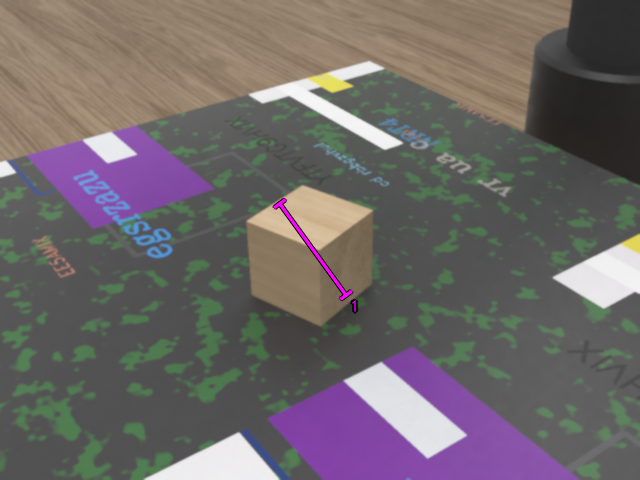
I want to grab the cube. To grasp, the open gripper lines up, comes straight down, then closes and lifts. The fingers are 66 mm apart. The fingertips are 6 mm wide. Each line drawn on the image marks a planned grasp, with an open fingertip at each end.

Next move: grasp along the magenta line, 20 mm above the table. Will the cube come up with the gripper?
Yes.

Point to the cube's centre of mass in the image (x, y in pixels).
(311, 253)
